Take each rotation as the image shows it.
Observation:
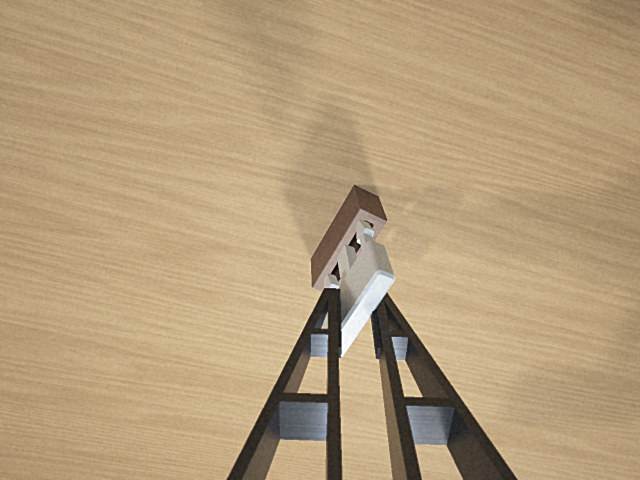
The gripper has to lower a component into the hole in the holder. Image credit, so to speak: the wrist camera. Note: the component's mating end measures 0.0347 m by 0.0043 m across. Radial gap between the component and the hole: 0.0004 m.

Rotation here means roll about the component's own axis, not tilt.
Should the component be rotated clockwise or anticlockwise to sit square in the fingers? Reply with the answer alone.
anticlockwise

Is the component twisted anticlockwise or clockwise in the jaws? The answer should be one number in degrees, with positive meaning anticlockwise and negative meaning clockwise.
-25.0
